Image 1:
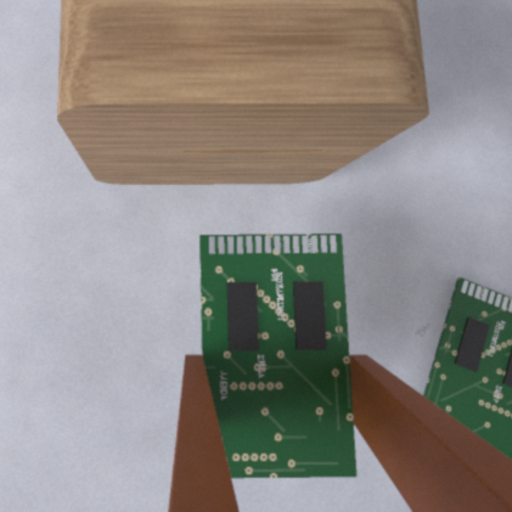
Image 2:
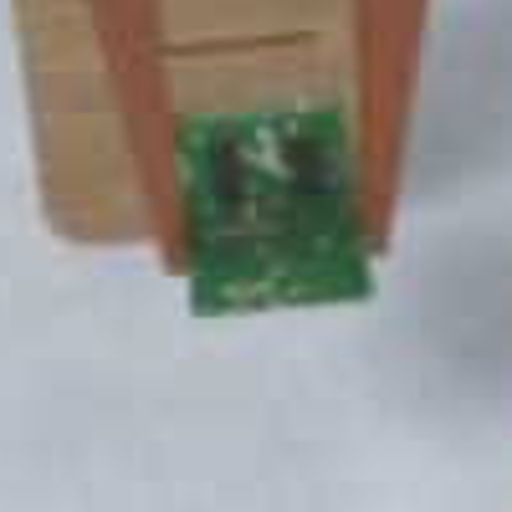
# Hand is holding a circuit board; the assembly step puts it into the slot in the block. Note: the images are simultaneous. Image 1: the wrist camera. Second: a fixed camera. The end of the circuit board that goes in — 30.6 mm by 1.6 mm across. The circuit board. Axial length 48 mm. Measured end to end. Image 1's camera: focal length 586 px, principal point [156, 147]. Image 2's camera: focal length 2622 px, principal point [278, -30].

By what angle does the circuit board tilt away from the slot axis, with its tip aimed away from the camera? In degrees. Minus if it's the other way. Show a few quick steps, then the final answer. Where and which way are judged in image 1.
If it were straight, the circuit board would be seen about 86° from end-on
It's seen about 89° from end-on
Its tail end leans 89 - 86 = 3° further from the camera, so its tip points nearer to the camera
Answer: -3
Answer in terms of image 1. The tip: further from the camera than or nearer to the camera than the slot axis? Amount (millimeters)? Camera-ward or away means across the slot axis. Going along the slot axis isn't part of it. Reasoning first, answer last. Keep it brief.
Image 1: tip at [270, 234], slot at [254, 151]
Image 2: tip at [256, 106], slot at [234, 46]
Let g be the gap along the axis, d the offset away from image 1's camera, and s the offset to the right in image 1
s ≈ 2.7 mm
In image 1 it looks 18.0 mm out along the axis: 0.98 g + 0.21 d = 18.0
In image 2 it looks 11.1 mm out along the axis: 0.64 g + 0.76 d - 0.11 s = 11.1
Solving: g = 18.5 mm, d = -0.6 mm
Answer: Nearer, 0.6 mm
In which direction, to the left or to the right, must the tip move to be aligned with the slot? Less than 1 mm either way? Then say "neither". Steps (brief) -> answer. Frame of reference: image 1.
Tip at [270, 234], slot at [254, 151]
Gap along the axis ≈ 18.5 mm
Pushed straight in, it lands at [266, 150]
Its miss has a component of 12.2 px to the right
Scale that way ≈ 4.53 px/mm
Offset = 12.2 / 4.53 = 2.7 mm
Answer: Left
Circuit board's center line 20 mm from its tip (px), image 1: [274, 330]
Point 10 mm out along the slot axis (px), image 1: [256, 195]
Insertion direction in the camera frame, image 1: [0.00, -0.98, 0.22]
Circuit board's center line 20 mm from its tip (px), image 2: [266, 185]
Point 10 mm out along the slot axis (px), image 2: [238, 81]
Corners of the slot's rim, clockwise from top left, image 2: [150, 50], [317, 33], [317, 42], [151, 59]
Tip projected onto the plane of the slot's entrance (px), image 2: [247, 40]
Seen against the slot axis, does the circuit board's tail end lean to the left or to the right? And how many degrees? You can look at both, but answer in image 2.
0°
